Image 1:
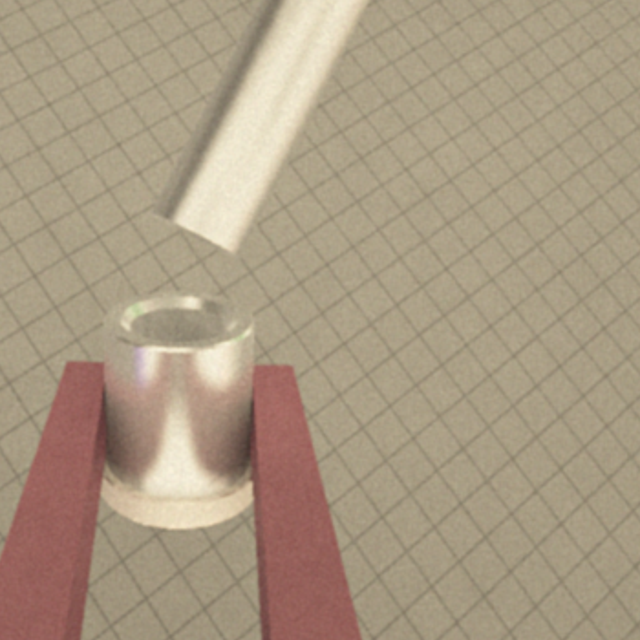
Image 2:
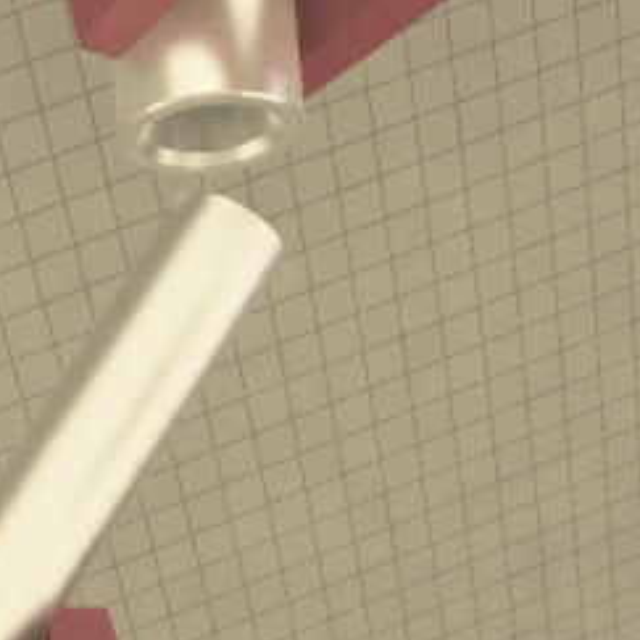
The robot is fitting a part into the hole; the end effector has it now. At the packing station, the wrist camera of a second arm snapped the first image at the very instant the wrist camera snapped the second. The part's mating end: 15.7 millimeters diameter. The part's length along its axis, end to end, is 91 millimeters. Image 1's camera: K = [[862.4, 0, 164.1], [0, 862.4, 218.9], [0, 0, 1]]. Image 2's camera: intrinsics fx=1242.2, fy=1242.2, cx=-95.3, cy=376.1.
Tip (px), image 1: (195, 236)
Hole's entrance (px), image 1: (178, 317)
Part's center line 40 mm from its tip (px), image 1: (308, 11)
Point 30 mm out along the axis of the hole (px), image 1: (179, 139)
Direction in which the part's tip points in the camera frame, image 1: [-0.45, 0.89, -0.06]
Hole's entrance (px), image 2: (209, 137)
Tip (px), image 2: (228, 228)
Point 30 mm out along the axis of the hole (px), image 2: (222, 345)
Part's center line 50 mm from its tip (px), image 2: (24, 550)
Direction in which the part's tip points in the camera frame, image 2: [0.55, -0.82, 0.18]
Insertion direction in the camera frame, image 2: [0.01, -0.96, 0.26]
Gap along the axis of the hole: 16 mm
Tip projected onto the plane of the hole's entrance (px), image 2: (221, 118)
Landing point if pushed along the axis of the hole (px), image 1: (194, 329)
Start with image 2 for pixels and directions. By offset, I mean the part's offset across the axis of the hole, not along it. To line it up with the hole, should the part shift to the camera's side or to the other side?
the other side
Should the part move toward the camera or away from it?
away
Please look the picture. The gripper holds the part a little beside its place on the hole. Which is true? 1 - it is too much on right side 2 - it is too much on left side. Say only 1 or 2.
1
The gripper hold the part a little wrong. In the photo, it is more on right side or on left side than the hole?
Right side
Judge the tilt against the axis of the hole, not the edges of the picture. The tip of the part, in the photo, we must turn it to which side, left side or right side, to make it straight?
left
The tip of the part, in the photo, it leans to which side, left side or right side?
right
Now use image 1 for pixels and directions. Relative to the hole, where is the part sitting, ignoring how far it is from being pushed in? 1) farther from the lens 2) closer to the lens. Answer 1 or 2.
2
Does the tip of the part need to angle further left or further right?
Further right
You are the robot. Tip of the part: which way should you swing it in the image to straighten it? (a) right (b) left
a
